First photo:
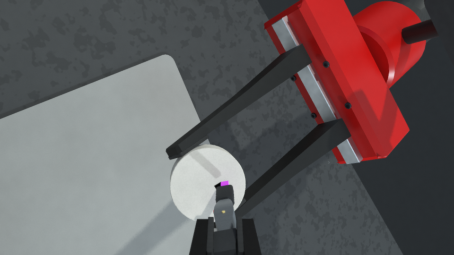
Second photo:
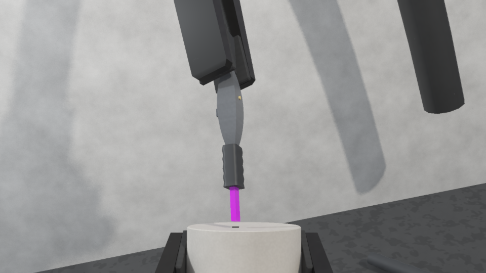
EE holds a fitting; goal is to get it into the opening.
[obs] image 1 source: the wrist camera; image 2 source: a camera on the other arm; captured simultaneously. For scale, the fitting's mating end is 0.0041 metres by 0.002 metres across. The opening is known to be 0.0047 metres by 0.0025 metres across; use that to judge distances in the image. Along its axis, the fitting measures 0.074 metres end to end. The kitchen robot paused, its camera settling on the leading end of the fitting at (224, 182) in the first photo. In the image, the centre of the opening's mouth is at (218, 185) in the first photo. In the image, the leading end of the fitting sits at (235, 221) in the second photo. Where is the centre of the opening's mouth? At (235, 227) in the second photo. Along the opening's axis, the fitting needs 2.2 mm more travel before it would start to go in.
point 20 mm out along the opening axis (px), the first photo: (223, 194)
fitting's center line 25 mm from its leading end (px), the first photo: (225, 200)
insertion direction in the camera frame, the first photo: [-0.14, -0.07, 0.99]
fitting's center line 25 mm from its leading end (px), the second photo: (232, 152)
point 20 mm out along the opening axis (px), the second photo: (235, 171)
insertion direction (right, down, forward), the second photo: [0.00, 0.99, -0.14]
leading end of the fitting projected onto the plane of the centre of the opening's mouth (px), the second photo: (235, 227)
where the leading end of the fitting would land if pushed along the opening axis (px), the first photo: (224, 181)
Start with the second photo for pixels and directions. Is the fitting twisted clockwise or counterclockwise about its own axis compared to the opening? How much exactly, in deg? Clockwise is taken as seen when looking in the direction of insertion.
Unclear from this view: somewhere between 26° clockwise and 5° counterclockwise. A closer look or another angle would help.
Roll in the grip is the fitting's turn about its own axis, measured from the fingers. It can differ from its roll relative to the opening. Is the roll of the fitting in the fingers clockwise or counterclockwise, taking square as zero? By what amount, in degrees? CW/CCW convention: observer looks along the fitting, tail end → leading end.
Hard to tell from this view: probably between 5° counterclockwise and 37° counterclockwise. A closer look or another angle would help.
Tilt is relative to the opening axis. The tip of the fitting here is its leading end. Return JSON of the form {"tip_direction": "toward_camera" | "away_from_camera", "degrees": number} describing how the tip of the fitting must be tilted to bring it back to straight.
{"tip_direction": "away_from_camera", "degrees": 10}
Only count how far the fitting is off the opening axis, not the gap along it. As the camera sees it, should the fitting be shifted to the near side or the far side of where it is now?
the far side
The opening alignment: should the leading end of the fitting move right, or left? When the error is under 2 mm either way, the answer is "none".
none
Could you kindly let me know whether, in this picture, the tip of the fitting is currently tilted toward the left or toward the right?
The tip is tilted toward the right.
